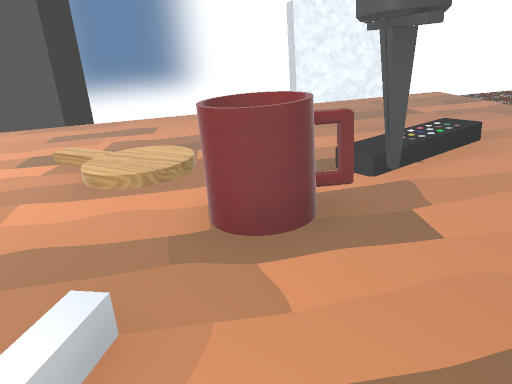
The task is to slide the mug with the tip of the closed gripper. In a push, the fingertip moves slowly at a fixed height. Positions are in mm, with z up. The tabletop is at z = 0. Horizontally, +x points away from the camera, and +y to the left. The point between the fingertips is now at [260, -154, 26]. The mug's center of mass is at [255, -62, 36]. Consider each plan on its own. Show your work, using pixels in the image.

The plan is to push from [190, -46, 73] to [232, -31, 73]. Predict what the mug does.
Center of mass: [267, 166]
Path: [238, 137] to [218, 125]
Looking along the push, its line passes 36 mm left of the center of mass.
Pushing on the left turns it clockwise.
Answer: It slides, and turns clockwise by about 20° (seen from above).

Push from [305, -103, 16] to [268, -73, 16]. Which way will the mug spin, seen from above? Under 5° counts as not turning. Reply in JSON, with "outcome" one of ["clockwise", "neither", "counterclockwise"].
Center of mass: [267, 166]
Path: [315, 169] to [282, 185]
The line of the push goes through the center of mass.
That leaves almost no lever to turn it.
Answer: {"outcome": "neither"}
